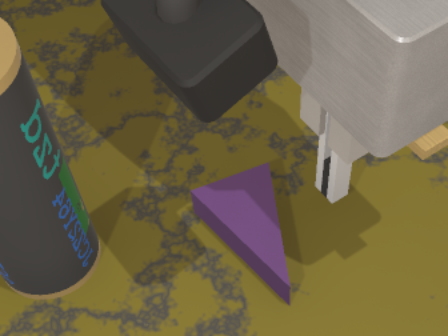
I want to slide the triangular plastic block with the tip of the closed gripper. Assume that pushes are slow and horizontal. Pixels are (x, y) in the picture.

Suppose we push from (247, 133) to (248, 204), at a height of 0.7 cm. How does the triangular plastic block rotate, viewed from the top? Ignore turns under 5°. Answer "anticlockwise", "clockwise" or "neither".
neither
